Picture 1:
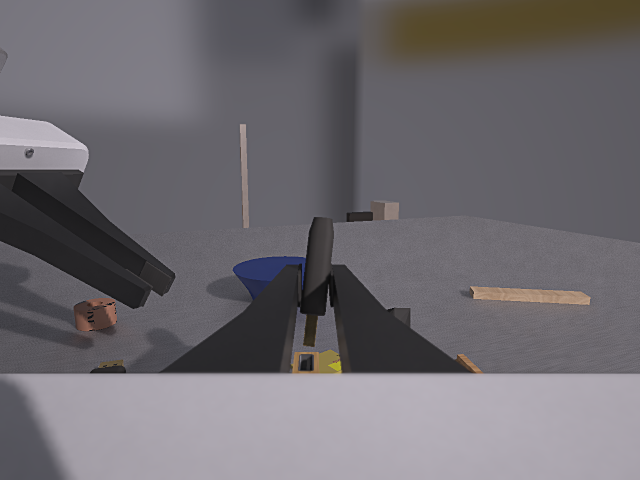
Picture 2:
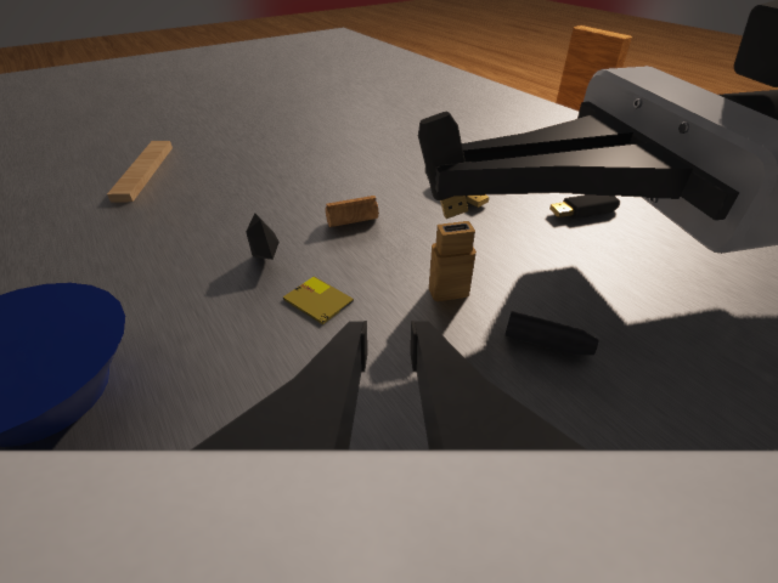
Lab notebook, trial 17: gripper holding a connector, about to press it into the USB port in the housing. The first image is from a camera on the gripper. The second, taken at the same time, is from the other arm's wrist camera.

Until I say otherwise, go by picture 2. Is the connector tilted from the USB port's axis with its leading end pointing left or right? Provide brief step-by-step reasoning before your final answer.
Leading end at (456,213)
30 mm back along its center line: (443,158)
If it were straight, that would be at (462,157)
The difference has a component of 18.4 px left
At about 2.17 px/mm, that's 18.4 / 2.17 = 8.5 mm
Its back end leans asin(8.5 / 30) = 16° that way, so its leading end points right
Answer: Right
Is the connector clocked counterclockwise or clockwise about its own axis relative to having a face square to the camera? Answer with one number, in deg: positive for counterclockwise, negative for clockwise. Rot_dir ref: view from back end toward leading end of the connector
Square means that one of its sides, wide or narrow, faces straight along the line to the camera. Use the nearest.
+13
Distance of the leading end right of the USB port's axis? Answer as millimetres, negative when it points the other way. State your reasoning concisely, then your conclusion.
Leading end at (456,213), USB port at (456,227)
Gap along the axis ≈ 7.7 mm
Pushed straight in, it lands at (454,226)
Its miss has a component of 1.7 px left
Scale that way ≈ 1.96 px/mm
Offset = 1.7 / 1.96 = 0.9 mm
Answer: -0.9
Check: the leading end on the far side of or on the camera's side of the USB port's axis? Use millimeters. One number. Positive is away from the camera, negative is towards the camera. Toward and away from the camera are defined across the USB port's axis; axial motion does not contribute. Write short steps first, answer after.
Picture 2: leading end at (456,213), USB port at (456,227)
Picture 1: leading end at (308,343), USB port at (306,362)
Let g be the gap along the axis, d the offset away from picture 2's camera, and s the offset to the right in picture 2
s ≈ -0.8 mm
In picture 2 it looks 6.9 mm out along the axis: 0.84 g + 0.53 d = 6.9
In picture 1 it looks 1.1 mm across the axis (right is positive): 0.92 d - 0.4 s = 1.1
Solving: g = 7.7 mm, d = 0.8 mm
Answer: +0.8
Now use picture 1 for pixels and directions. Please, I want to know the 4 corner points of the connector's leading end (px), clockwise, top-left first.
(303,340), (314,341), (314,347), (302,346)
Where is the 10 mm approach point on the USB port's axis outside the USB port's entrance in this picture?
(306,338)
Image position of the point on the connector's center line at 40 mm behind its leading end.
(320,242)
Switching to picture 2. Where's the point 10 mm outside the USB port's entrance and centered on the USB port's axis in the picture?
(458,210)
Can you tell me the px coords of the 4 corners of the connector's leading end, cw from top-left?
(443,215), (465,207), (468,211), (446,219)
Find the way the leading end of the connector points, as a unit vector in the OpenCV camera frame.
[0.28, 0.76, 0.58]
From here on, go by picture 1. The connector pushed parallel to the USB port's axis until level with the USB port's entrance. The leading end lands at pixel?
(308,361)
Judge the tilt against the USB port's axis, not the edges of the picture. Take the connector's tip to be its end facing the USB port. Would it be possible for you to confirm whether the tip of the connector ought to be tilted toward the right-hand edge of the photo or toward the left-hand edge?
It ought to be tilted toward the right-hand edge.
